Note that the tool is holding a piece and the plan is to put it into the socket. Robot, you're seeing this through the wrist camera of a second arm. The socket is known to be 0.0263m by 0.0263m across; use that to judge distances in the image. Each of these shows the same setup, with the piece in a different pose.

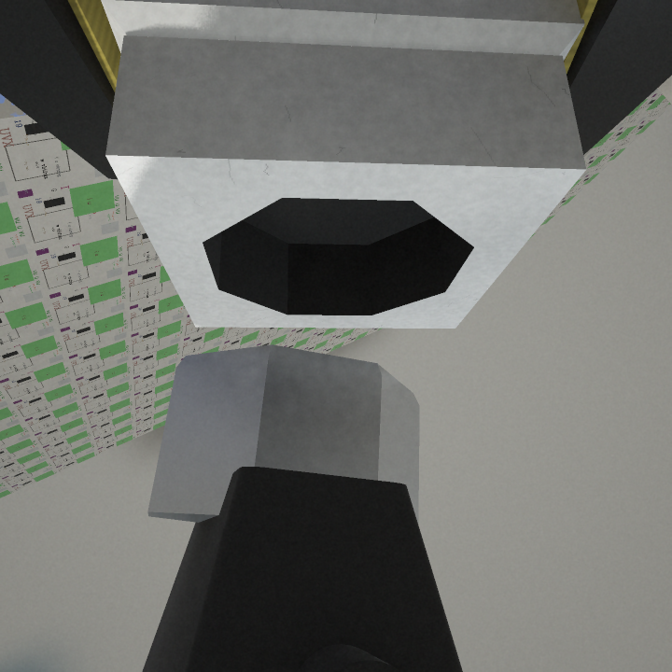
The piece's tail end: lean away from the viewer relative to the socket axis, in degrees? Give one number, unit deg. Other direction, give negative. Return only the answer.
-3
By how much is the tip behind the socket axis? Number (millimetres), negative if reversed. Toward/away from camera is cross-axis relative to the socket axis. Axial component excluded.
2.7
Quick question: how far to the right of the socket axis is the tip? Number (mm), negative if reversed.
-4.5
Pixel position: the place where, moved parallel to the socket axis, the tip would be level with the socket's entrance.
[295, 281]
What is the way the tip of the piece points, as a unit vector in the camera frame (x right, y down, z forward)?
[0.07, -0.92, 0.38]
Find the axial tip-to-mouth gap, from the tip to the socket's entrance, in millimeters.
12.1

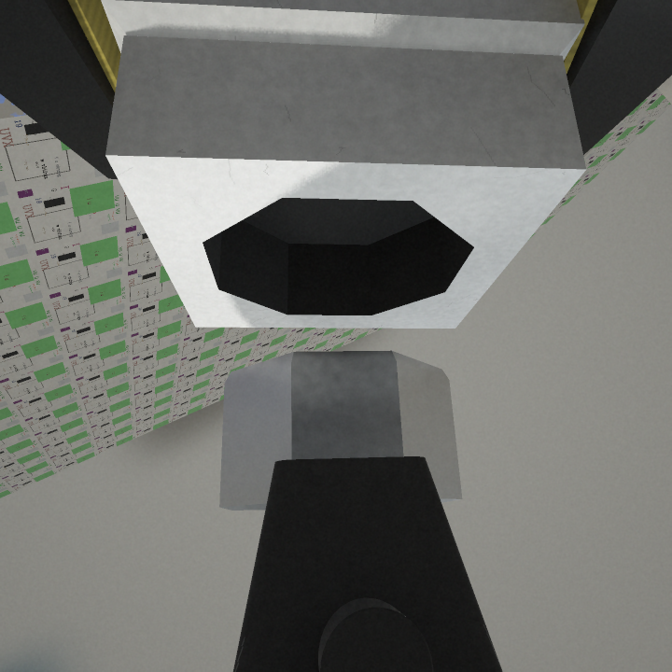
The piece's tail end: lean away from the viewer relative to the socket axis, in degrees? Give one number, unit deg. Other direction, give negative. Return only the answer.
-1
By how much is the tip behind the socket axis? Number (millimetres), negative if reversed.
8.0
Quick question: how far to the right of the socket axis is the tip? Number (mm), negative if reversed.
-0.4
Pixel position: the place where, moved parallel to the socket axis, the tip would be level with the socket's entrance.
[333, 299]
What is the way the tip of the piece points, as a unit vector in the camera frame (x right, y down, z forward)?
[-0.03, -0.94, 0.34]
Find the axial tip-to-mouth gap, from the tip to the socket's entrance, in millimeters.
10.1

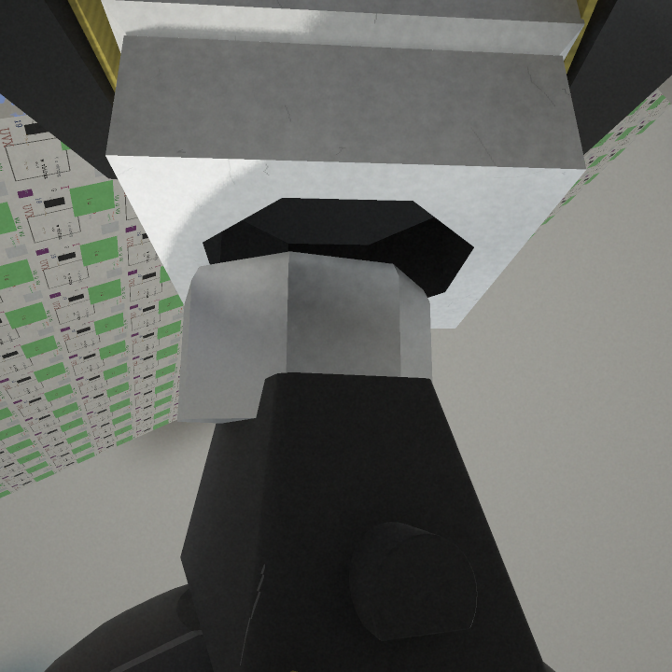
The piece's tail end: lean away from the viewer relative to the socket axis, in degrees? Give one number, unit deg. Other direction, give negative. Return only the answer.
8
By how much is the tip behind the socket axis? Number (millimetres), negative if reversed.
-0.2
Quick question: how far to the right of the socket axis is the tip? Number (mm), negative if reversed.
-3.3
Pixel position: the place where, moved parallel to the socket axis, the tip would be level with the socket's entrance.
[305, 269]
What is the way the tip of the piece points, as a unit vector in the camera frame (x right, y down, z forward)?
[0.00, -0.98, 0.19]
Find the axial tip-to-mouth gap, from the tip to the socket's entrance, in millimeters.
2.5

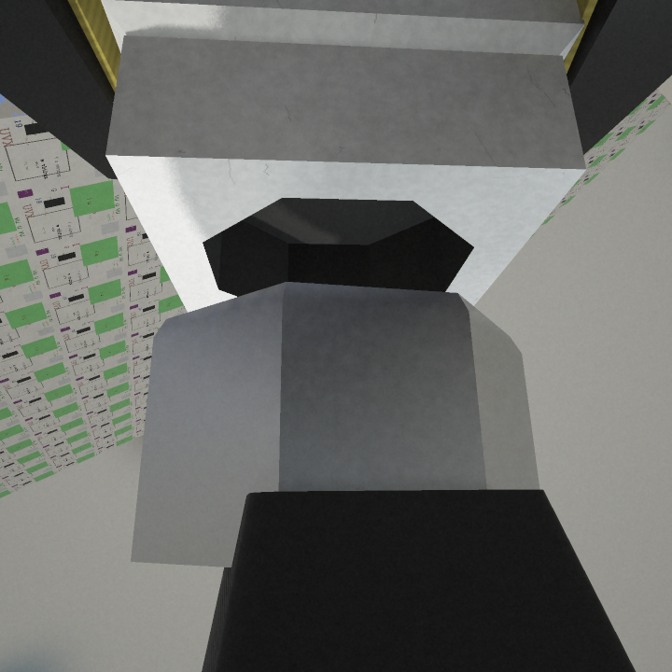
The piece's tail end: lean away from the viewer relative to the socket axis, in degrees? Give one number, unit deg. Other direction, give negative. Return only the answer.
1
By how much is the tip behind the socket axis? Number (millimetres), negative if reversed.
-14.3
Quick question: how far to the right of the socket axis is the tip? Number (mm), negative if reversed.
-0.3
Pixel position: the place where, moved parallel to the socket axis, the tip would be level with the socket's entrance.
[332, 191]
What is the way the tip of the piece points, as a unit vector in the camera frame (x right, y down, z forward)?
[-0.01, -0.95, 0.32]
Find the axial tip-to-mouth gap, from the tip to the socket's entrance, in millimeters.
13.3

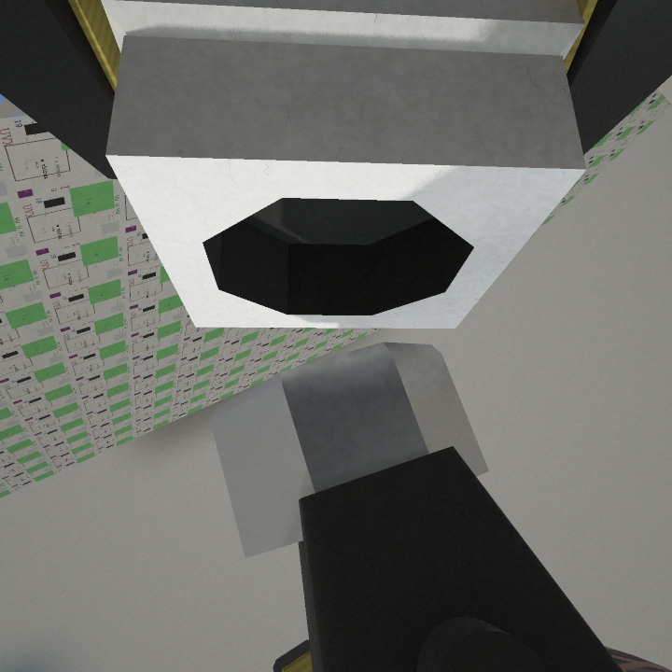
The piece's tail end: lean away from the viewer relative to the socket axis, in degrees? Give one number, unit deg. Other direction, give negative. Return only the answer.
2
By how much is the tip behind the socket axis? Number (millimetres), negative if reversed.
4.2
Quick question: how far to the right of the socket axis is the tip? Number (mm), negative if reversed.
-1.6
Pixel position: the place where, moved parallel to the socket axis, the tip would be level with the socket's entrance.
[322, 286]
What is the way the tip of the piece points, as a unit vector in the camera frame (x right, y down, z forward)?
[-0.31, -0.90, 0.29]
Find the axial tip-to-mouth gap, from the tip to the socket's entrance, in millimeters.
11.6

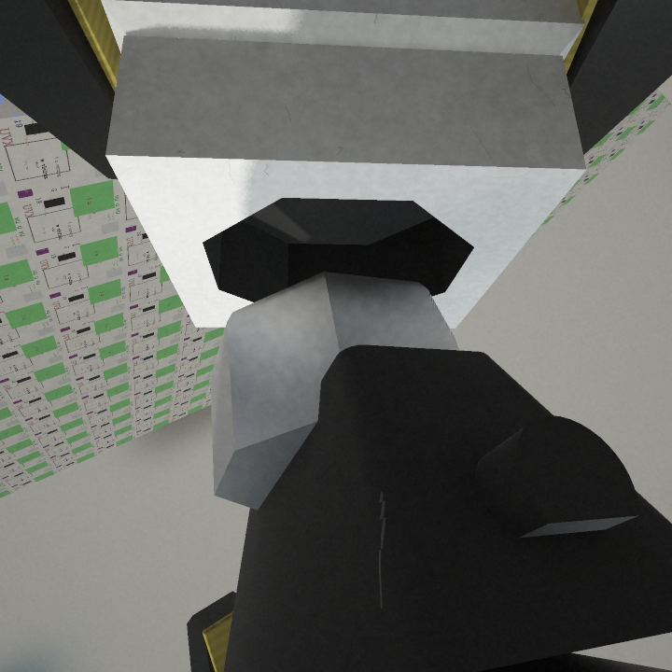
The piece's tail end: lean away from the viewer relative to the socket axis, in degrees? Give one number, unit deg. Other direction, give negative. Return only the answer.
-15
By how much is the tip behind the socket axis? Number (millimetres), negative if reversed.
1.8
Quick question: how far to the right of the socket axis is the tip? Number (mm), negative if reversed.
-0.7
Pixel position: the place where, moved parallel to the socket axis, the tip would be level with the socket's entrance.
[330, 277]
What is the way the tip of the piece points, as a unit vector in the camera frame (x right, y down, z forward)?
[-0.16, -0.82, 0.55]
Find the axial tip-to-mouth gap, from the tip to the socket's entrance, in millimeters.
8.0

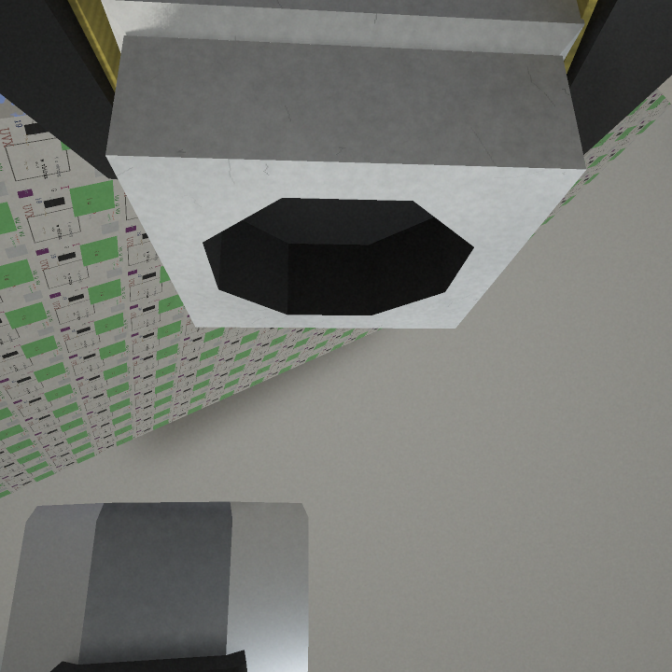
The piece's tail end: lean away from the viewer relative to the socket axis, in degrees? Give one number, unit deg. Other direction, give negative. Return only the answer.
0
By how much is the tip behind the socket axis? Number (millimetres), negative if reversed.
5.0
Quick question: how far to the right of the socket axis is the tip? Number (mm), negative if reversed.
-15.0
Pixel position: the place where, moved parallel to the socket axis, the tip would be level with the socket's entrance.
[196, 283]
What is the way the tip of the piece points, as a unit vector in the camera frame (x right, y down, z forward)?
[-0.01, -0.94, 0.33]
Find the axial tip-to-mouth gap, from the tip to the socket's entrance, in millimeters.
23.3

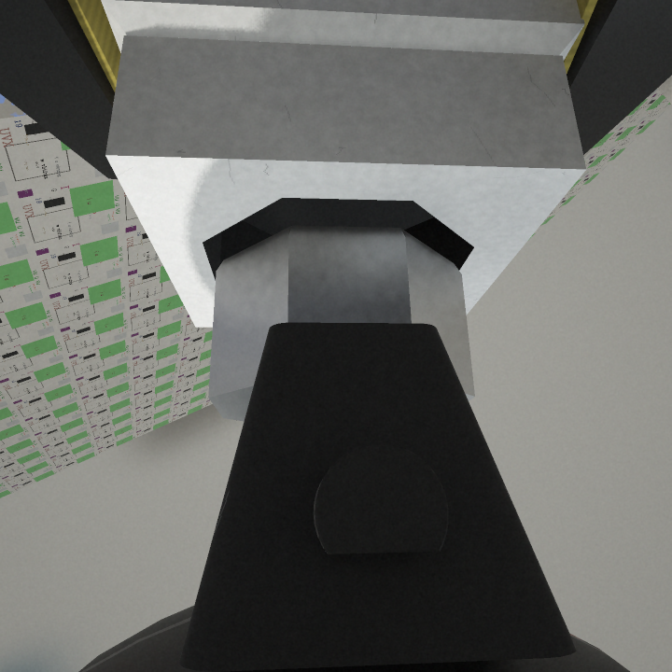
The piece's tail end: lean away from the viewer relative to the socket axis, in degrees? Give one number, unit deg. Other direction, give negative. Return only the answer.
0
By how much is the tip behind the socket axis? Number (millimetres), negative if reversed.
0.0
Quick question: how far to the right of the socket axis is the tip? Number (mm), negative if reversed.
0.0
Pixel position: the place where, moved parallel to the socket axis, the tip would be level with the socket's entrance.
[337, 270]
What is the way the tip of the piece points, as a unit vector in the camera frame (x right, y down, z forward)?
[-0.02, -0.94, 0.33]
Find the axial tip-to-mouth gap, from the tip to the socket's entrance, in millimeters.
1.4
